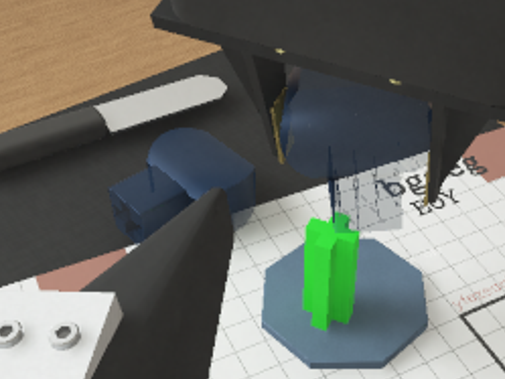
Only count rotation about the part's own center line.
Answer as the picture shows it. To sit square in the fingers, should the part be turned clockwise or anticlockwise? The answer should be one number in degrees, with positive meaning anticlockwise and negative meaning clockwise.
-20.3
